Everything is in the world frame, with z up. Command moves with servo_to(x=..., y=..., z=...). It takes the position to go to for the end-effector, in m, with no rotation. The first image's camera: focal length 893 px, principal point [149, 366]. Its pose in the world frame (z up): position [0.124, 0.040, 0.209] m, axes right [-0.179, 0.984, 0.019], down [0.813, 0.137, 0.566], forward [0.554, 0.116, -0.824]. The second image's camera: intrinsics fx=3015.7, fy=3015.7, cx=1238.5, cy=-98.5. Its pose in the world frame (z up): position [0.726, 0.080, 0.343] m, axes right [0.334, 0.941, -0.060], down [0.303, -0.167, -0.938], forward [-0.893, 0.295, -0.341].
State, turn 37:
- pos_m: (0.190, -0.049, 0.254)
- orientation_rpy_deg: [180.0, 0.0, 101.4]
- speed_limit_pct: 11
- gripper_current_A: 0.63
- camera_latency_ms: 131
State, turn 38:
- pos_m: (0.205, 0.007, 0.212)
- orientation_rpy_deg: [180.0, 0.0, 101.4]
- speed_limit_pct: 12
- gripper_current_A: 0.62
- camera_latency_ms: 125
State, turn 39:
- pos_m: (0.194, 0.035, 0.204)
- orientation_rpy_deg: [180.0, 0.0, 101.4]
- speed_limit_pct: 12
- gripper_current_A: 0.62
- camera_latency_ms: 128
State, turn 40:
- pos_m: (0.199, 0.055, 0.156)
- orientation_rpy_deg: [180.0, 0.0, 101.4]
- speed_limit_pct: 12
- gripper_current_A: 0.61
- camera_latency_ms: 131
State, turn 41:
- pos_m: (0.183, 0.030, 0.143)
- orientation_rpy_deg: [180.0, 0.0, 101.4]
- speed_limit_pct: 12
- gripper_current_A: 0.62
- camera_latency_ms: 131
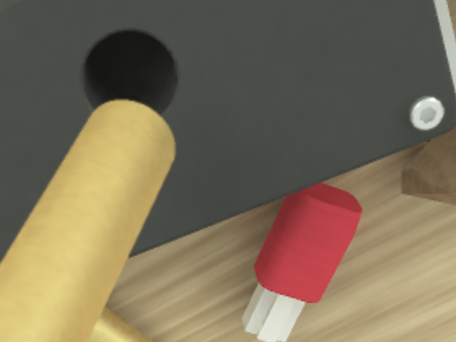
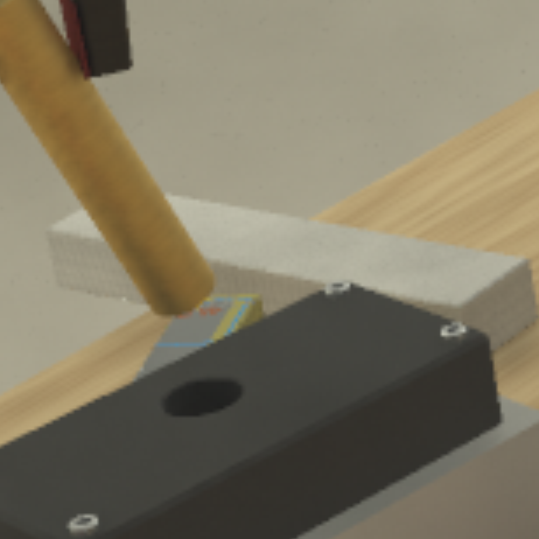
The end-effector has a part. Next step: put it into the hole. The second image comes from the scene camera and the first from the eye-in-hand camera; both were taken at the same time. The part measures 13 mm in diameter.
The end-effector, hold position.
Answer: servo_to(x=0.183, y=0.030, z=0.143)
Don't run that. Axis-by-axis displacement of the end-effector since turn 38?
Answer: (-0.022, 0.023, -0.069)
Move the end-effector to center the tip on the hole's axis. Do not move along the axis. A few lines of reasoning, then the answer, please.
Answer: Now at (0.183, 0.030, 0.143)
Move by (-0.001, 0.000, 0.000)
x: 0.183 - 0.001 = 0.182
y: 0.030 + 0.000 = 0.030
z: 0.143 + 0.000 = 0.143
Final answer: servo_to(x=0.182, y=0.030, z=0.143)
